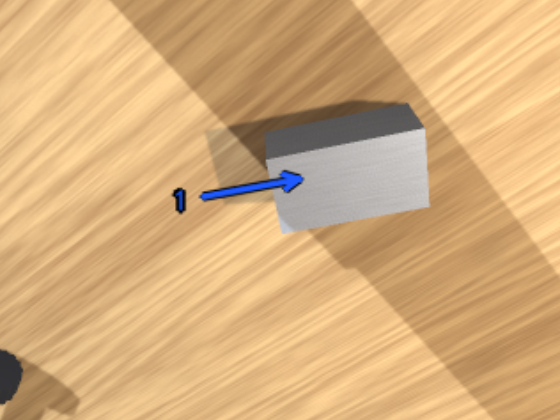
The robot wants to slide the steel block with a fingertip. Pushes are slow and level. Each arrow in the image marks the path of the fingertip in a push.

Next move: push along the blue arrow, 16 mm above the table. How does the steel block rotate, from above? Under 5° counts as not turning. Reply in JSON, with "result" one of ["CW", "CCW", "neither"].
{"result": "neither"}
